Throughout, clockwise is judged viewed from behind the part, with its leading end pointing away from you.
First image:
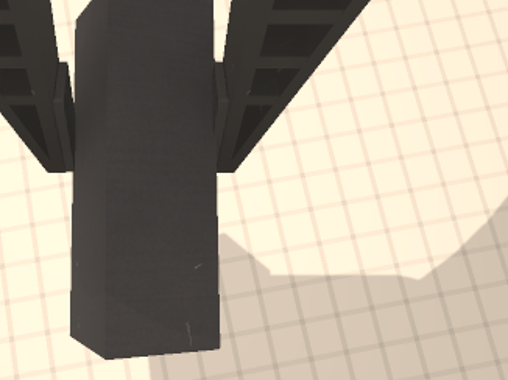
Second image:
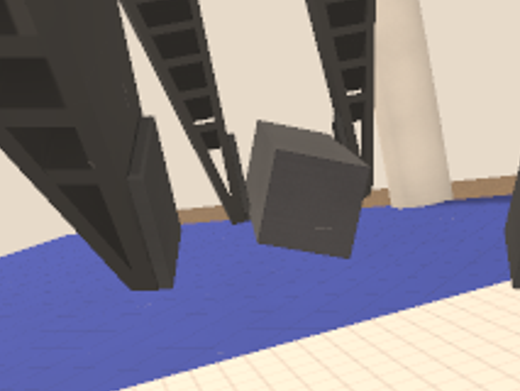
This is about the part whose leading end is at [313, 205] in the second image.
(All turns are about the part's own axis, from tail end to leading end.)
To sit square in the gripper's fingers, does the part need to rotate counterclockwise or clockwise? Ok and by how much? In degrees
22.4 degrees clockwise
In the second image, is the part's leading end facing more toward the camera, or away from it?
Toward
